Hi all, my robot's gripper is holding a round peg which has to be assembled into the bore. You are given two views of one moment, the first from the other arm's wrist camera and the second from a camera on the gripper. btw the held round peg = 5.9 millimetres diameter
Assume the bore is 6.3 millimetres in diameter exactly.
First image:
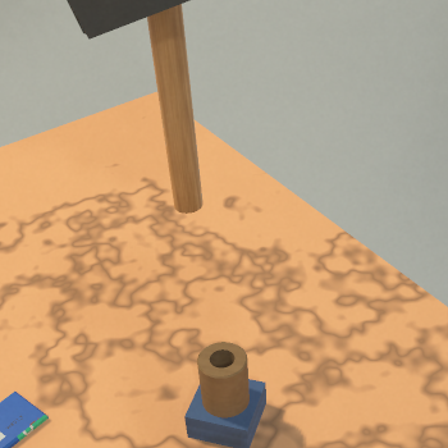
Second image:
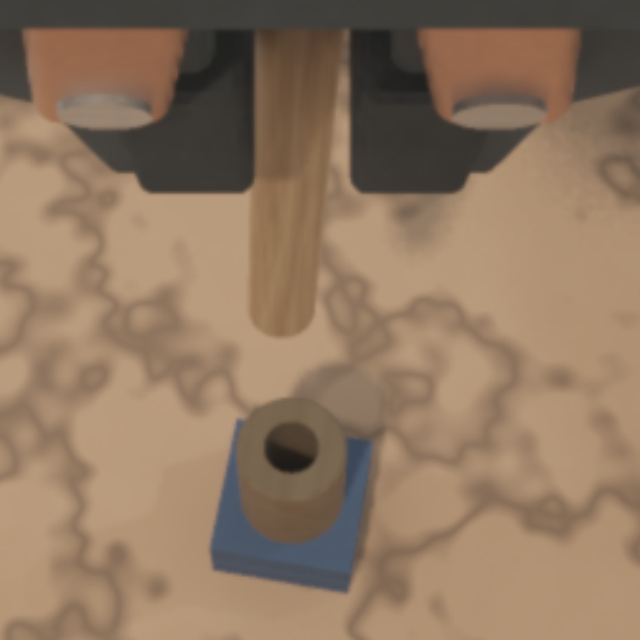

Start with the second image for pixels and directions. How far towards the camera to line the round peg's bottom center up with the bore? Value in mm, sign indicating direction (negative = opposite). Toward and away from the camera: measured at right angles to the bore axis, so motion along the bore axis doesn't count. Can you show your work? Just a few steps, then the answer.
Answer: The second image: bottom at (281, 307), bore at (291, 447)
The first image: bottom at (188, 204), bore at (222, 358)
Let g be the gap along the axis, d the offset away from the second image's camera, and s the offset to the right in the second image
s ≈ -0.7 mm
In the second image it looks 12.2 mm out along the axis: 0.36 g + 0.93 d = 12.2
In the first image it looks 31.9 mm out along the axis: 0.7 g - 0.13 d - 0.71 s = 31.9
Solving: g = 44.1 mm, d = -4.0 mm
=> -4.0
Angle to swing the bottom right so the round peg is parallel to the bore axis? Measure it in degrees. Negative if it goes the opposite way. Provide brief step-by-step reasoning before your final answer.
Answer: Bottom at (281, 307)
30 mm back along its center line: (292, 120)
If it were straight, that would be at (276, 120)
The difference has a component of 16.4 px right
At about 14.11 px/mm, that's 16.4 / 14.11 = 1.2 mm
Its back end leans asin(1.2 / 30) = 2° that way, so its bottom points left
=> 2
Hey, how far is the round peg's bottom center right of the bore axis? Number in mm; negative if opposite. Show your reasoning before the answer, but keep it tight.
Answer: Bottom at (281, 307), bore at (291, 447)
Gap along the axis ≈ 44.4 mm
Pushed straight in, it lands at (285, 482)
Its miss has a component of 6.2 px left
Scale that way ≈ 8.86 px/mm
Offset = 6.2 / 8.86 = 0.7 mm
=> -0.7
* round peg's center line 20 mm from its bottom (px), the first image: (177, 112)
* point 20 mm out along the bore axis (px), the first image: (216, 298)
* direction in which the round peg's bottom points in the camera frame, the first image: [0.08, 0.63, 0.77]
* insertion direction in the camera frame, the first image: [0.08, 0.66, 0.75]
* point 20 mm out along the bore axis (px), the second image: (290, 376)
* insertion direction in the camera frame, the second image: [0.00, 0.40, 0.92]
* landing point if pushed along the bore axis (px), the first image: (205, 356)
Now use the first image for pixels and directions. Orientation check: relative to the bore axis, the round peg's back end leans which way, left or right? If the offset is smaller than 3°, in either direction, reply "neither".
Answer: neither
